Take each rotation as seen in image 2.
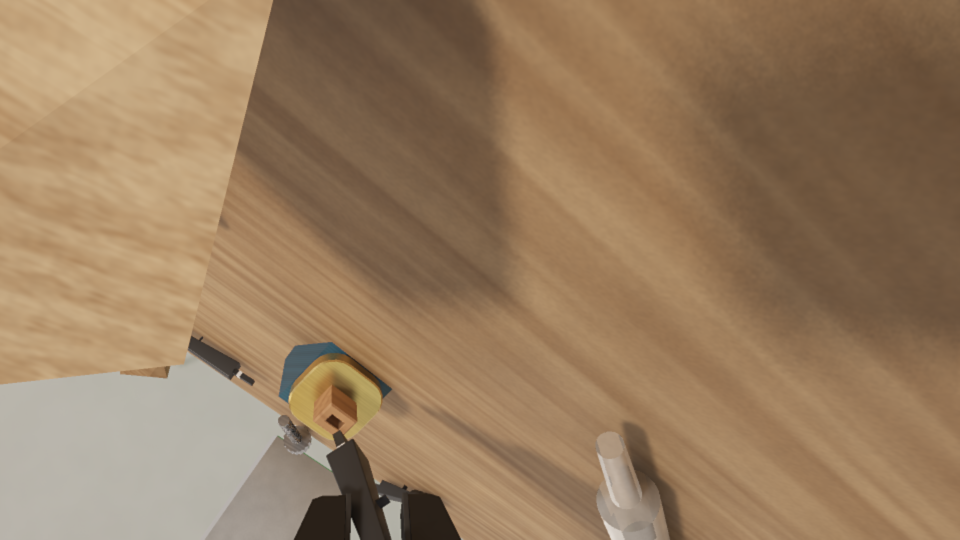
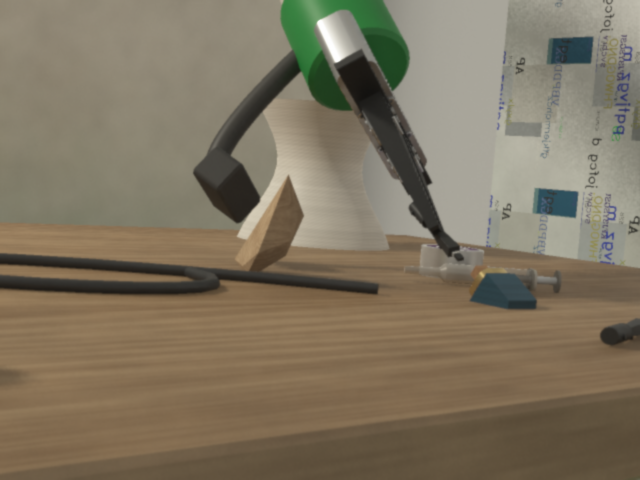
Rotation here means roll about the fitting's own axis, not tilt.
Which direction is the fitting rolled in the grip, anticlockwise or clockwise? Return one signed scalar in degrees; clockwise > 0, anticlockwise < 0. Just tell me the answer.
31.5
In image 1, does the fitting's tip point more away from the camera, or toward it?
away
